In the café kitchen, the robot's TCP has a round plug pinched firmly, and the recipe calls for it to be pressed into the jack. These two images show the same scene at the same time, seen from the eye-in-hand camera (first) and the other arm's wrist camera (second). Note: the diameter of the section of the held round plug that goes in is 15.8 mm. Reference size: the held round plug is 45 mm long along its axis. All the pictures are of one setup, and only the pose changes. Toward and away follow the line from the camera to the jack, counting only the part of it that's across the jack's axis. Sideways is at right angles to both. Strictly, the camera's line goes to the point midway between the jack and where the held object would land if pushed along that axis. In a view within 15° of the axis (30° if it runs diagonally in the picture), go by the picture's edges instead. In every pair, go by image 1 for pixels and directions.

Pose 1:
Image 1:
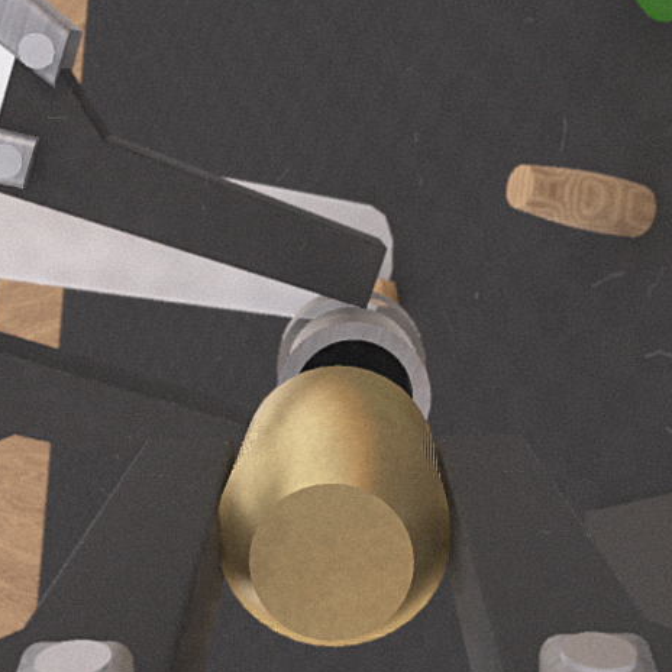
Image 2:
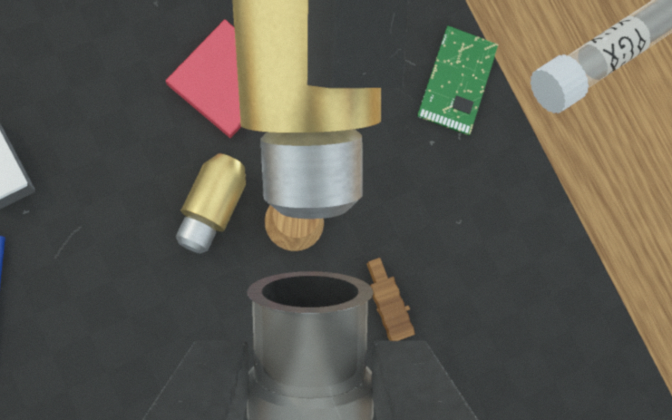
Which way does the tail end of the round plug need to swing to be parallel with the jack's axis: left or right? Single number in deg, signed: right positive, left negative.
+1.1

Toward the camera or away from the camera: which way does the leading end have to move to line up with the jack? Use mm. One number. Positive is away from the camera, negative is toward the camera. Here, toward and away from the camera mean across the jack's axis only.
+0.1

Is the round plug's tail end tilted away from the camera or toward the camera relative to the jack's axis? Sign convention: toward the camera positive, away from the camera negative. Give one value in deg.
+2.4

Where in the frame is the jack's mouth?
(353, 397)

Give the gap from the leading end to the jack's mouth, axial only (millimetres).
14.4 mm

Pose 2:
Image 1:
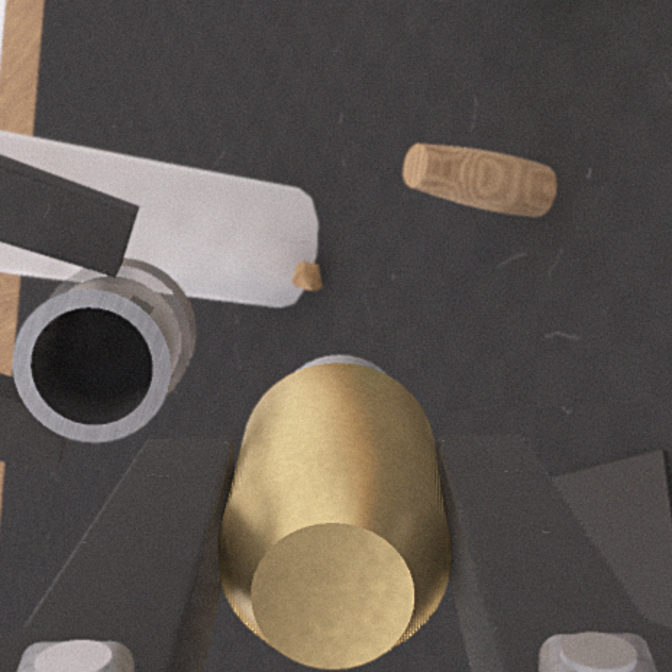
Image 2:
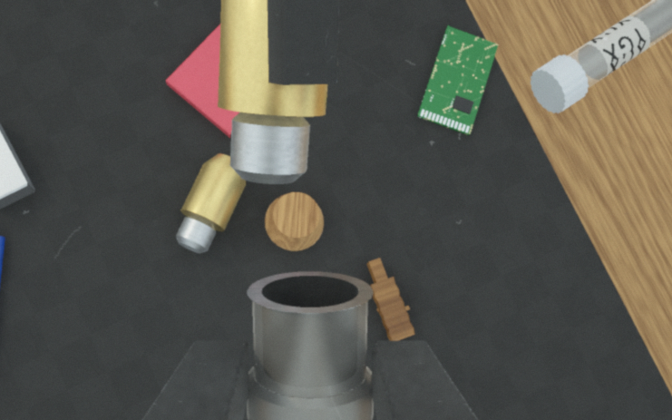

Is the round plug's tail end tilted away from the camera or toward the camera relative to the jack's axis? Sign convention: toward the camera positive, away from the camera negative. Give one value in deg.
-4.3

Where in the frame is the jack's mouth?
(92, 366)

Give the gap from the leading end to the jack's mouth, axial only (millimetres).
13.3 mm

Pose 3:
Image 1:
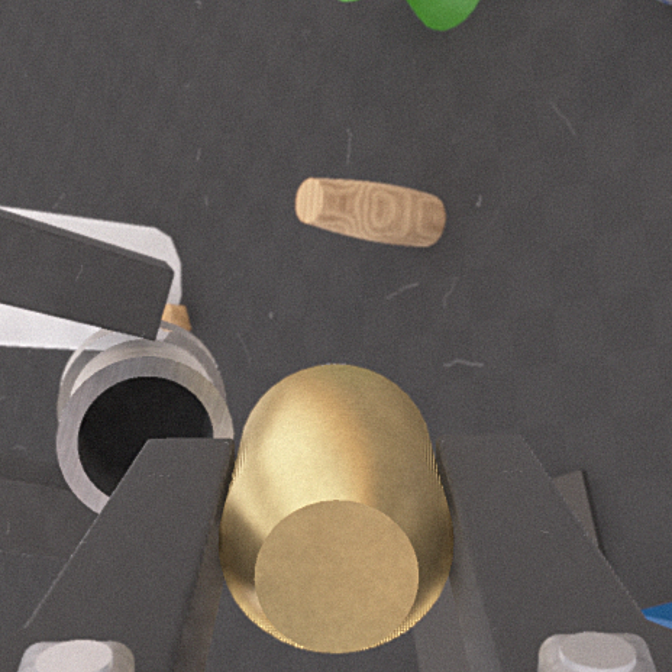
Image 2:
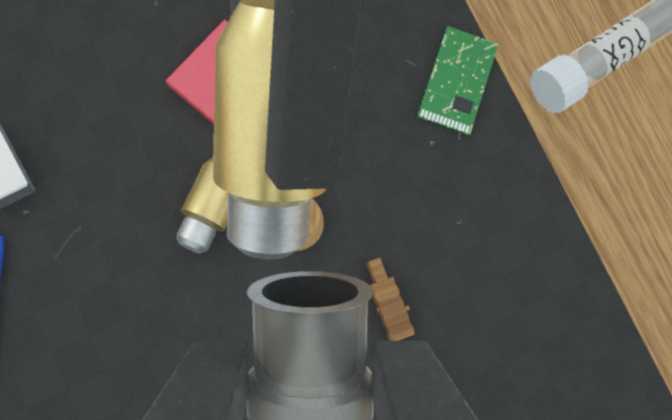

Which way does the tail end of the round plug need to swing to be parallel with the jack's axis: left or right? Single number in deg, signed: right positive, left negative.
+10.7

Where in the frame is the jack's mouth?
(146, 441)

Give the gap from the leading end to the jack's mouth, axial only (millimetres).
1.7 mm

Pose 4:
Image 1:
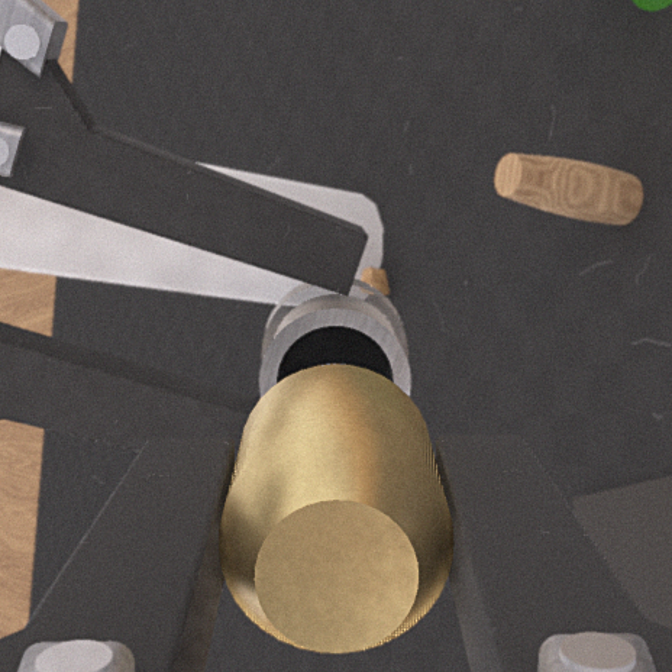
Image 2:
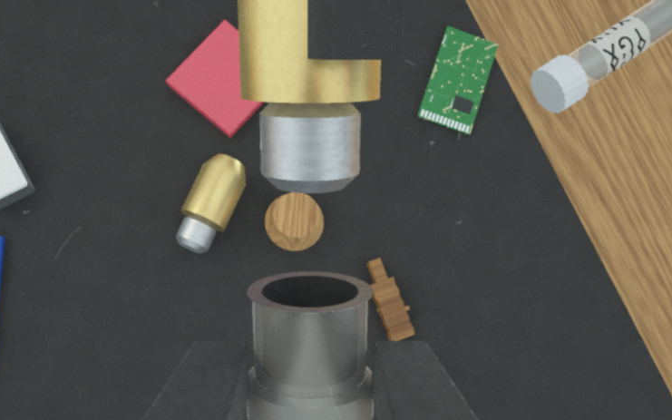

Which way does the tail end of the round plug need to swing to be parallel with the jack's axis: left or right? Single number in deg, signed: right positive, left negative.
0.0

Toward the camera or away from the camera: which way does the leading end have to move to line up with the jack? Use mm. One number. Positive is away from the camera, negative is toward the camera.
0.0

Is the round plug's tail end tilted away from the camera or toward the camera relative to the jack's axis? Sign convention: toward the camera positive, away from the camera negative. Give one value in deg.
0.0

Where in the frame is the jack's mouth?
(335, 382)

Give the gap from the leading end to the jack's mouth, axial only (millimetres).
17.9 mm

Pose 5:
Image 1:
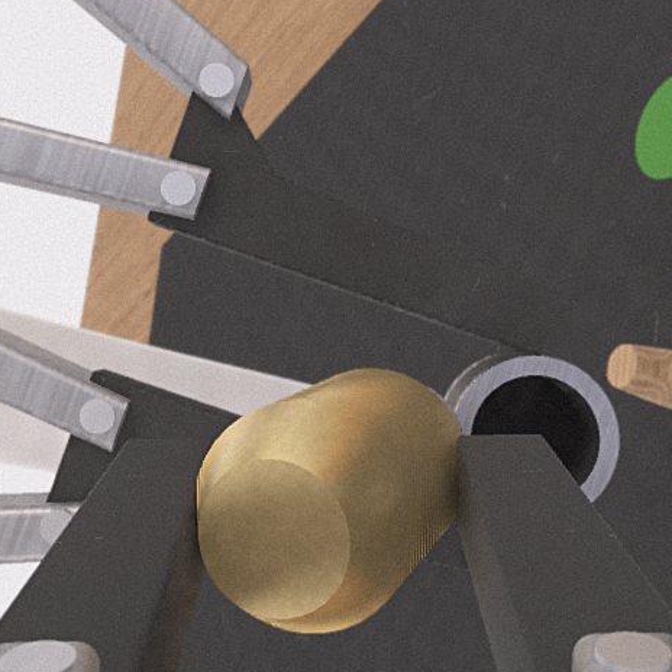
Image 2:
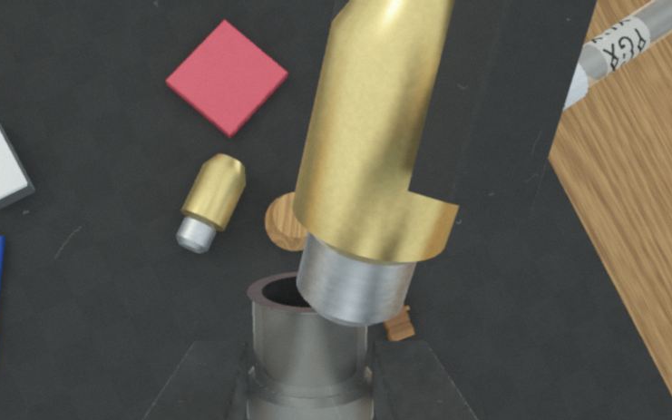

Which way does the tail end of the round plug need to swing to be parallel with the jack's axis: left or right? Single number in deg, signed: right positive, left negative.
+15.7

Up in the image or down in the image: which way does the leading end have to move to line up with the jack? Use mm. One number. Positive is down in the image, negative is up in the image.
+0.1

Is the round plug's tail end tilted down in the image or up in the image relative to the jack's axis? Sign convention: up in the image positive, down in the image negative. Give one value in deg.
-7.2

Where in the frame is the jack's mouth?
(535, 439)

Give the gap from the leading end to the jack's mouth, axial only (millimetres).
3.3 mm

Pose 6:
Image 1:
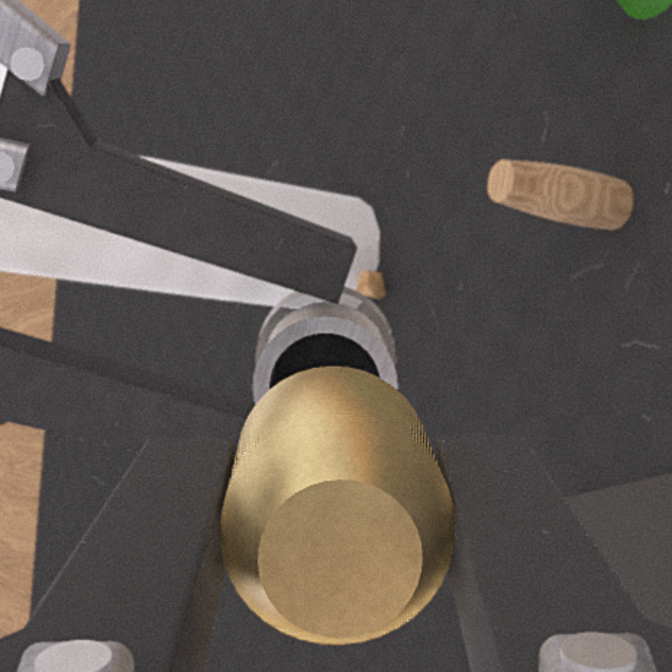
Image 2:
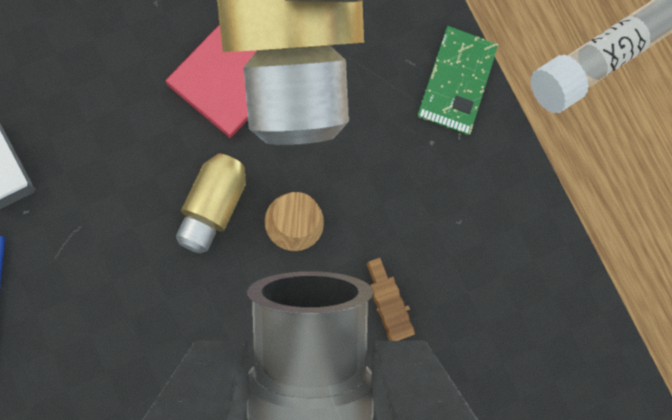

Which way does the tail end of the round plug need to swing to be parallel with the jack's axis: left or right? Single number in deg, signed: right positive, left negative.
-1.1

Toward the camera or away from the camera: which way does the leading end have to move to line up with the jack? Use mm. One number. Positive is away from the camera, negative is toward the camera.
+1.5

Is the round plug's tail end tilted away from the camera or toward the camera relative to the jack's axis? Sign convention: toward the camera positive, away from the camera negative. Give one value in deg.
+3.7

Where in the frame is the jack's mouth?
(325, 387)

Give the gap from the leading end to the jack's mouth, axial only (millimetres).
25.4 mm
